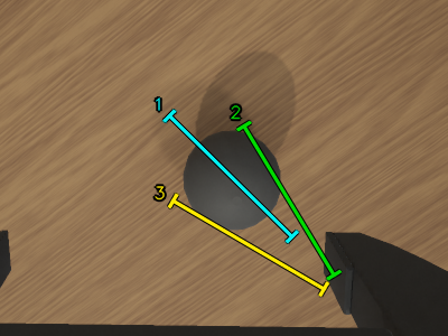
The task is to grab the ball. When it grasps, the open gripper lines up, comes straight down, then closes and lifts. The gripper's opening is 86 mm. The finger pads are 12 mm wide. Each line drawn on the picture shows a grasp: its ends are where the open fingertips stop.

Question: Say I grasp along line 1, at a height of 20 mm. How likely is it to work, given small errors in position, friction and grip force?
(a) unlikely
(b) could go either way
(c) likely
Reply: c
